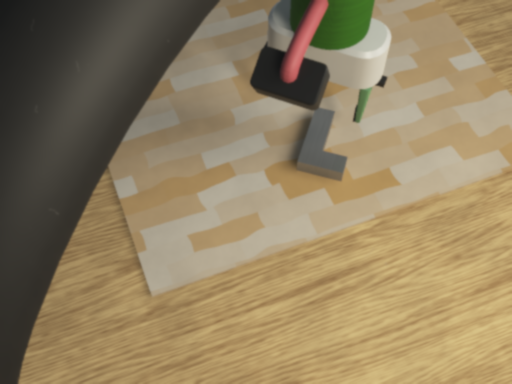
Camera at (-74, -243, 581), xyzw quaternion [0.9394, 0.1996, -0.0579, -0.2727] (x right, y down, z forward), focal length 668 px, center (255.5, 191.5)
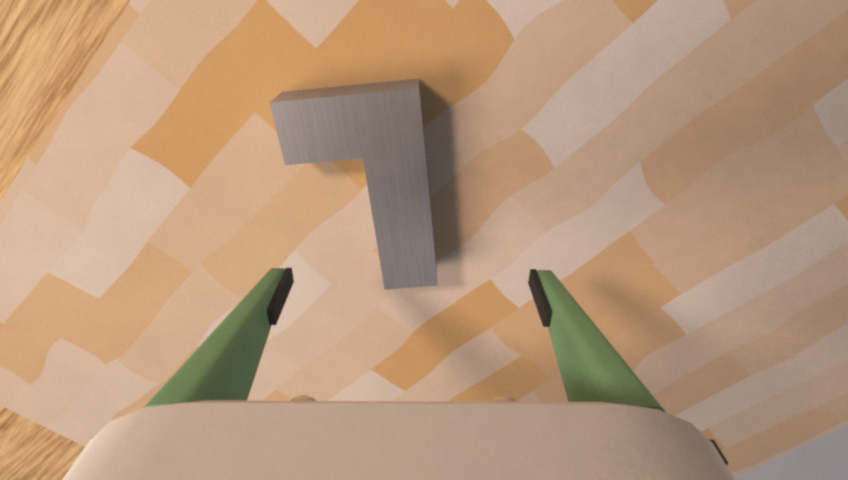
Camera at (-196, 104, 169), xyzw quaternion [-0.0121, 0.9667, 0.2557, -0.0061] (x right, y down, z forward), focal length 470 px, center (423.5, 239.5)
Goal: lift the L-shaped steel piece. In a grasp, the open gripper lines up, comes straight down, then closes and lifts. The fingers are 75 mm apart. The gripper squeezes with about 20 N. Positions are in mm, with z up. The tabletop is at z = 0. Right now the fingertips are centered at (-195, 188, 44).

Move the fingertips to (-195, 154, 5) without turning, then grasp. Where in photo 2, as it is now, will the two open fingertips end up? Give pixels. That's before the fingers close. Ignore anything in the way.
(311, 133) and (521, 136)

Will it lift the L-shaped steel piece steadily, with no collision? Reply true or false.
false
